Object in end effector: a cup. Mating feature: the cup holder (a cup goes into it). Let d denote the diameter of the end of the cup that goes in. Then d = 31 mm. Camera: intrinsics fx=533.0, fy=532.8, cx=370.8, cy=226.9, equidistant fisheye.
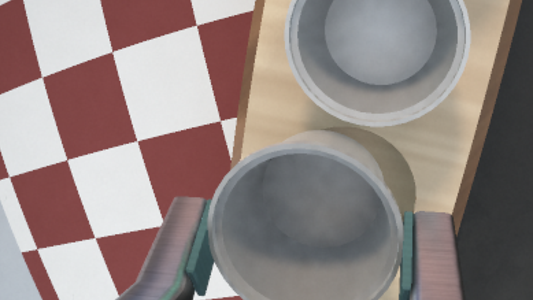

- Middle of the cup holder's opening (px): (344, 196)
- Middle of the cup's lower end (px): (321, 192)
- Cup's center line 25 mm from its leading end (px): (304, 235)
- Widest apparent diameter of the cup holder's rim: 142 px
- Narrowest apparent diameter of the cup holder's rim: 132 px
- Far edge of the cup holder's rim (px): (325, 256)
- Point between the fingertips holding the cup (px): (309, 218)
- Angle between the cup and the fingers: 28 degrees
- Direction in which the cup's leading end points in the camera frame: [0.05, -0.41, 0.91]
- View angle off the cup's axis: 22 degrees
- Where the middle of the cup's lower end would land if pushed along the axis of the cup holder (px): (326, 179)
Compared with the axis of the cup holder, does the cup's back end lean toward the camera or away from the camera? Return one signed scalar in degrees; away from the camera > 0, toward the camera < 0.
0
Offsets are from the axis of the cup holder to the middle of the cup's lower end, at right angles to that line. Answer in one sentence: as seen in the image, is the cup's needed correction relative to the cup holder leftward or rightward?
Its needed correction is rightward.
